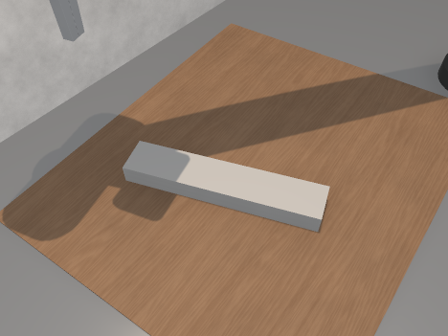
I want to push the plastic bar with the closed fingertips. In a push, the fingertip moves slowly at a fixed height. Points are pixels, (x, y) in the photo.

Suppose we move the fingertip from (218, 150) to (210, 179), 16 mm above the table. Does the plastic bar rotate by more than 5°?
Yes.
